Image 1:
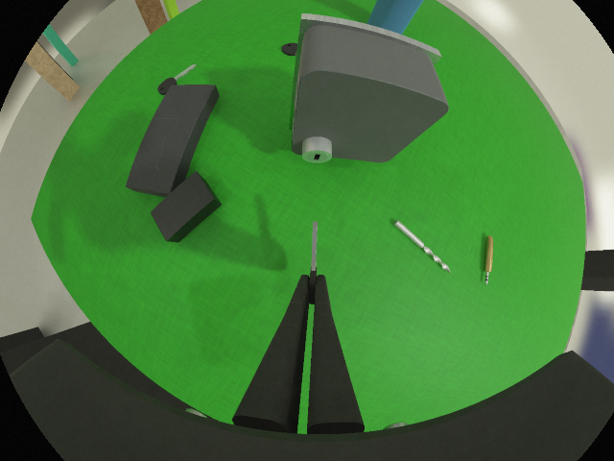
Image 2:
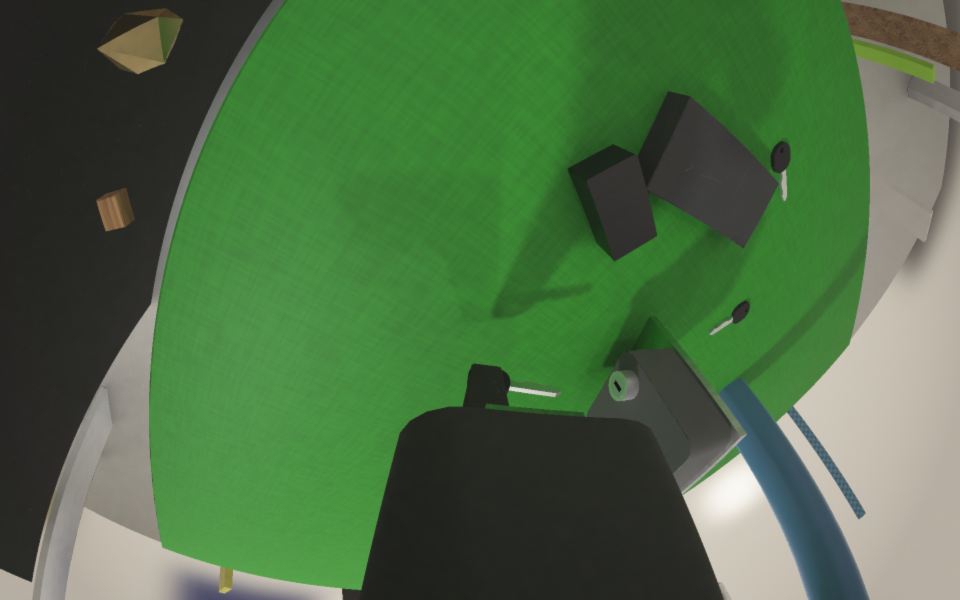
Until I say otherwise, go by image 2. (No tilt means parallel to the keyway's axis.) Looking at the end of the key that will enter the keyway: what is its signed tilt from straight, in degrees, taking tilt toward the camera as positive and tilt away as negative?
10°
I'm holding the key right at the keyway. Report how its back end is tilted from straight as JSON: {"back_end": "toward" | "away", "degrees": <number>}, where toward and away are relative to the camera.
{"back_end": "away", "degrees": 10}
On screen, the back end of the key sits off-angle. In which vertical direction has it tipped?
Up
